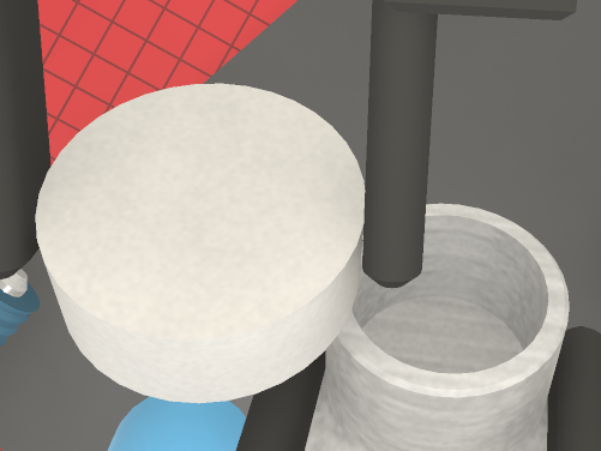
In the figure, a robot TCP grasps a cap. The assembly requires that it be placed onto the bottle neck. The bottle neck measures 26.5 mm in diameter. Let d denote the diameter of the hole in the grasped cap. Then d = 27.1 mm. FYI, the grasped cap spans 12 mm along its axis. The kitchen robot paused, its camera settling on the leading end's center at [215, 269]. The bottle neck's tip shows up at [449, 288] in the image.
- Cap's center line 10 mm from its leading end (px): [208, 212]
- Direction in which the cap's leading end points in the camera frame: [-0.15, 0.65, 0.75]
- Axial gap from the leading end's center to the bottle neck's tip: 2.6 mm
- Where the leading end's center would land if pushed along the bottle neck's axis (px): [217, 285]
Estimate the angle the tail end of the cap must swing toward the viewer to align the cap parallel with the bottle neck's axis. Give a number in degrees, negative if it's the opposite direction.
-7
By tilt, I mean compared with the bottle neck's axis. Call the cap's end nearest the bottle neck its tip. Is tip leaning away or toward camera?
away
